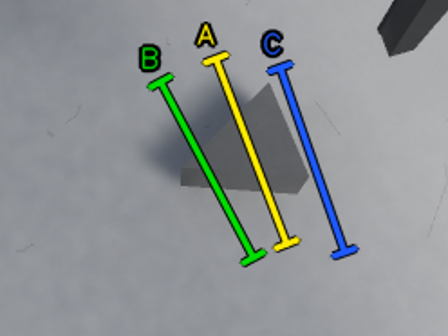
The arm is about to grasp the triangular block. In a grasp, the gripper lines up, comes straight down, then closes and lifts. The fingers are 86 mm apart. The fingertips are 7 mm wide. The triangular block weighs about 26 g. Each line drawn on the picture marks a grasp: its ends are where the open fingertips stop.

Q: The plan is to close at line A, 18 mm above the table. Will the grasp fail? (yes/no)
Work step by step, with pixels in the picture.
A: Open fingertips: (215, 58) and (286, 244)
Way in: clear.
The fingers overlap it by 10 mm from their tips.
Width at the pads: 31 mm
Once gripped, the pads press on it about 25° from head-on.
Weight: about 26 g
Center of mass: (249, 152), 0 mm horizontally from the middle of where it's gripped
The pads can hold that.
Answer: no
